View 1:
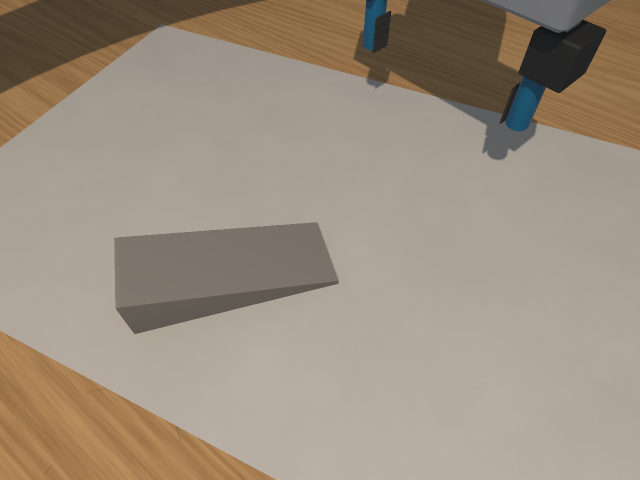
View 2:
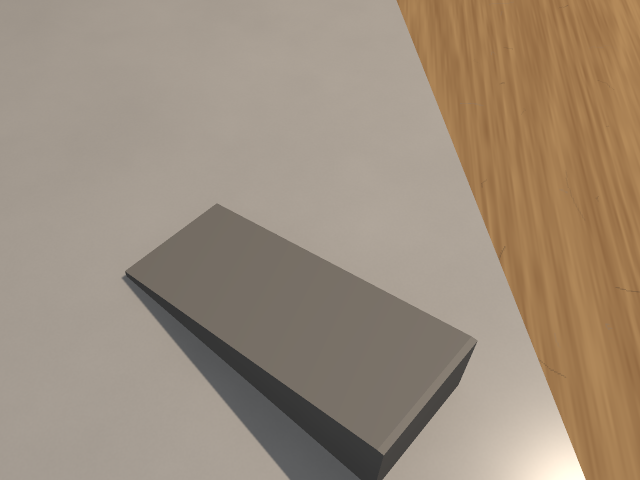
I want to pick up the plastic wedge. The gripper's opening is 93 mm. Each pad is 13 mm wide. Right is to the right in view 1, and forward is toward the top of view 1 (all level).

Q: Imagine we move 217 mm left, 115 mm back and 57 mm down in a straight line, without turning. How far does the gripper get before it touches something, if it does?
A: About 162 mm
